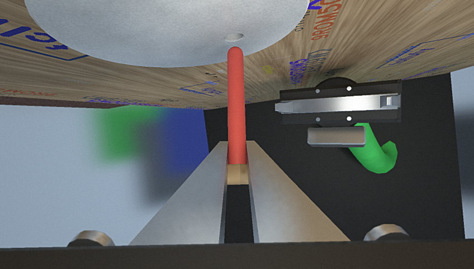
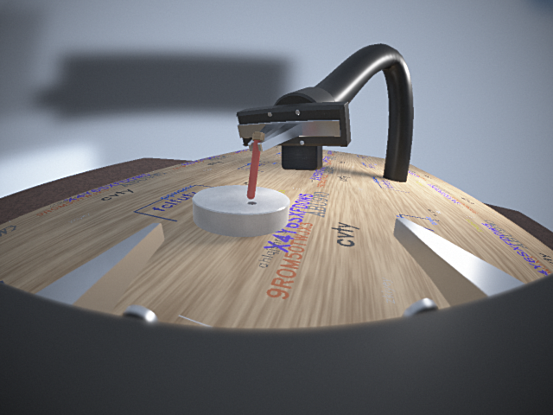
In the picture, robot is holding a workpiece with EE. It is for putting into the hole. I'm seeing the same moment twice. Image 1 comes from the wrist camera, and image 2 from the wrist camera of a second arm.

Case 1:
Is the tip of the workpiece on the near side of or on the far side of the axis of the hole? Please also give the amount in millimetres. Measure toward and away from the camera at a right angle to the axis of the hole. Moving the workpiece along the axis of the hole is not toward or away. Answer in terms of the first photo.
Far side, 2.2 mm
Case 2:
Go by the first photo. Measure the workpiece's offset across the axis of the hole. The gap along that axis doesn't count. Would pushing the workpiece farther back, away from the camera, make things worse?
Yes
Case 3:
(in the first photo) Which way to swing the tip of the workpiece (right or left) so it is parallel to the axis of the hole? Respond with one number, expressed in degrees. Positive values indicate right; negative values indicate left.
-5
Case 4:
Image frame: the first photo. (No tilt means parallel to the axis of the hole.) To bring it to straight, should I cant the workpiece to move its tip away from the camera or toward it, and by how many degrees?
Tip toward the camera, 17°
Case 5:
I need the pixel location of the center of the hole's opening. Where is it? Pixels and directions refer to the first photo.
(234, 37)
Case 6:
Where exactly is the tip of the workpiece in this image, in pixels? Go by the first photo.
(235, 48)
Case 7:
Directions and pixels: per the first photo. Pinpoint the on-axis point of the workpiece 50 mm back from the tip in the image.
(237, 156)
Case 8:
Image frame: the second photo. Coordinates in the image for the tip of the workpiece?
(250, 199)
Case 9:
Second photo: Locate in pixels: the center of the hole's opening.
(251, 203)
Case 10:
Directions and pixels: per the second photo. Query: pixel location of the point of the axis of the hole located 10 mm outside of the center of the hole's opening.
(252, 192)
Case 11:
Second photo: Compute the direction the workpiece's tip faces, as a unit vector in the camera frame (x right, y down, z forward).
[-0.12, 0.99, 0.03]
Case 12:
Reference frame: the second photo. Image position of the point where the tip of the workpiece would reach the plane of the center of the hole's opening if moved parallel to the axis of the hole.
(250, 203)
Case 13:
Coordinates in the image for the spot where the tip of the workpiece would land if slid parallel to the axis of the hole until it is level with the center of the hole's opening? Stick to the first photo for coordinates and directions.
(233, 39)
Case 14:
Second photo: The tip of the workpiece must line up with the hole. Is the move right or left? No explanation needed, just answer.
Right
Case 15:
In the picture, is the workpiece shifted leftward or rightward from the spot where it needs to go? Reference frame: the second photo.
It's shifted leftward.
